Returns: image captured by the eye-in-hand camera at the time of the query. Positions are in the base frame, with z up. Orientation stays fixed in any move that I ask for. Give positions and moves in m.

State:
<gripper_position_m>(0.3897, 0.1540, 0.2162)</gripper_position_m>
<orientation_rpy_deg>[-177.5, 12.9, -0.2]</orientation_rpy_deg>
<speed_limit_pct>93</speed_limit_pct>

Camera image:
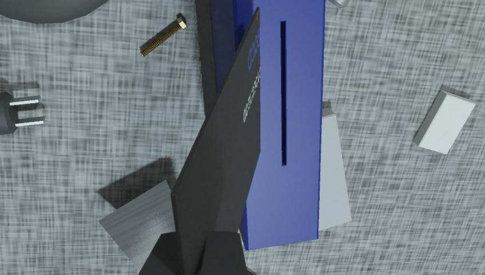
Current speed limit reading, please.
93%
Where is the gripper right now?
(0.3897, 0.1540, 0.2162)
